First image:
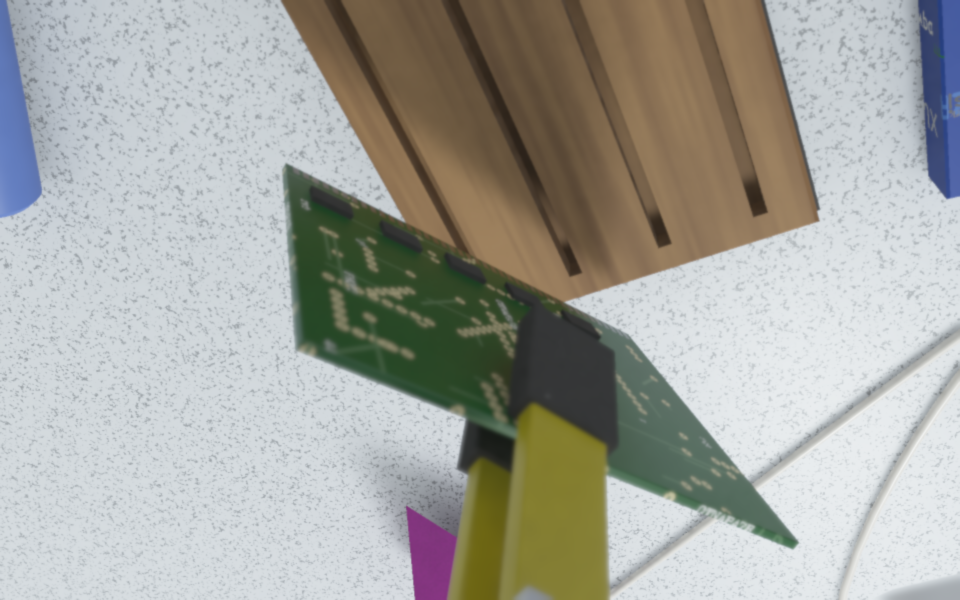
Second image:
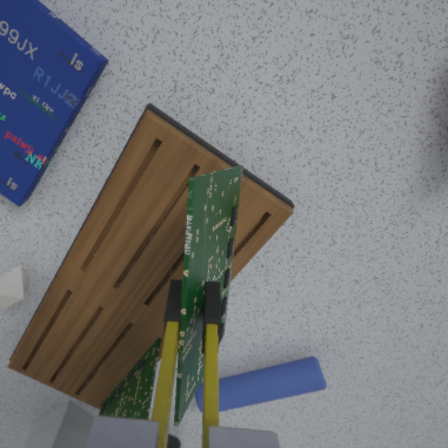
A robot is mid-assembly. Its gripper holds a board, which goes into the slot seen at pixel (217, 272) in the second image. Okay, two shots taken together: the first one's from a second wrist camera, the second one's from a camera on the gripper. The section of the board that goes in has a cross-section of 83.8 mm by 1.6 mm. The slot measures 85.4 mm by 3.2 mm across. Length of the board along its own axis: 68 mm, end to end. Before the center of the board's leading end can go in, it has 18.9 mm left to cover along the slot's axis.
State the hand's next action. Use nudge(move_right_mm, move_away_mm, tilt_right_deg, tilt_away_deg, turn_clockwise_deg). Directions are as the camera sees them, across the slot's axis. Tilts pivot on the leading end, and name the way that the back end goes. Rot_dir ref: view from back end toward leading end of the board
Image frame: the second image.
nudge(-7.8, 20.1, 15, 14, 32)
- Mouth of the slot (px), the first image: [411, 148]
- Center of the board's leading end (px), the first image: [472, 259]
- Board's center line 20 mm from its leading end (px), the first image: [496, 302]
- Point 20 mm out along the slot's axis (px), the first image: [394, 191]
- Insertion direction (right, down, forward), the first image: [0.10, -0.56, 0.82]
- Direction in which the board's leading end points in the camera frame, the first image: [-0.23, -0.43, 0.87]
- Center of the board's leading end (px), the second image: [231, 257]
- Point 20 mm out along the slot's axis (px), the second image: [218, 294]
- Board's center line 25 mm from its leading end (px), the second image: [218, 273]
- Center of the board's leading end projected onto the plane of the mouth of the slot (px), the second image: [229, 239]
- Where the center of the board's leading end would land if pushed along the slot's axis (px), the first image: [481, 215]
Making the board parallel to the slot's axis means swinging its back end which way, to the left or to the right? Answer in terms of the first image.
Left
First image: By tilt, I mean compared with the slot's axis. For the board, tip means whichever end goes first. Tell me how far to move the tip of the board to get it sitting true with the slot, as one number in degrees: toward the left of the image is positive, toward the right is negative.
-16°
